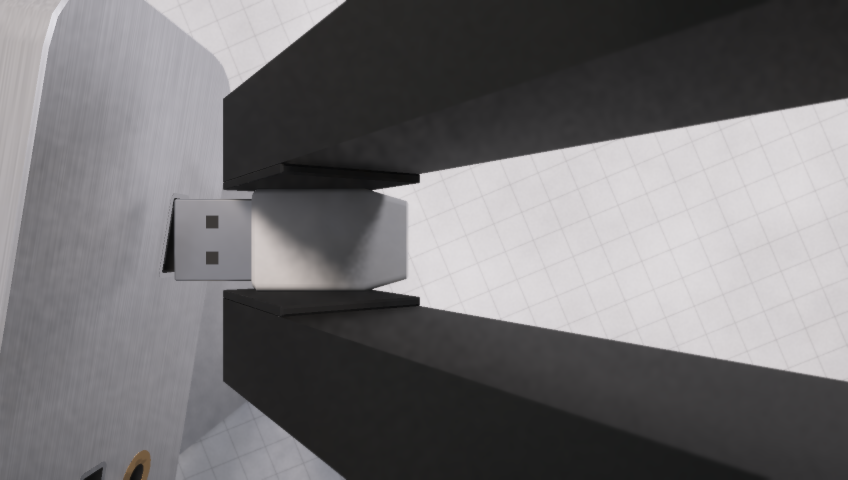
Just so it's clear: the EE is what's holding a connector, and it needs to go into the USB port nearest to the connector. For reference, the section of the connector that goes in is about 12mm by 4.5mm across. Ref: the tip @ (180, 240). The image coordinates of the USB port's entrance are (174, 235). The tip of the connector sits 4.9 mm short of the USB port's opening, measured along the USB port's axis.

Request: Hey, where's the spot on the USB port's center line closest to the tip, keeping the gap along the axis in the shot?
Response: (203, 240)

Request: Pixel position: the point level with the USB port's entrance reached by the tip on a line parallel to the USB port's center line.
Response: (149, 234)

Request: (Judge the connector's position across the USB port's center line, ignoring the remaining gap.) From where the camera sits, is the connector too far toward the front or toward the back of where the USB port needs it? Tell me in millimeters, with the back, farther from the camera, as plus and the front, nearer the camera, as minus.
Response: -8 mm

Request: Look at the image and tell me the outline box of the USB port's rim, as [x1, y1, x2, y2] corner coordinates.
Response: [161, 197, 187, 273]

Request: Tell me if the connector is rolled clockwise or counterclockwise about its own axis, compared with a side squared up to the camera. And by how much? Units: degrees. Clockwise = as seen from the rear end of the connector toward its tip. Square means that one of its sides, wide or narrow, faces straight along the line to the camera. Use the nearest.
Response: 0.0°

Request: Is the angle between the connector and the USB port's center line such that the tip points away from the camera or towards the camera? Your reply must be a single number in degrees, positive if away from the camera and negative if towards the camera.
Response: -0.9

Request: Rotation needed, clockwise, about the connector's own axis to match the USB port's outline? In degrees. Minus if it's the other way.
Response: 0.0

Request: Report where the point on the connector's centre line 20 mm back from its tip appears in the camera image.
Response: (313, 240)

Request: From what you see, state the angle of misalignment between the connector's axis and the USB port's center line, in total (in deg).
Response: 9.4
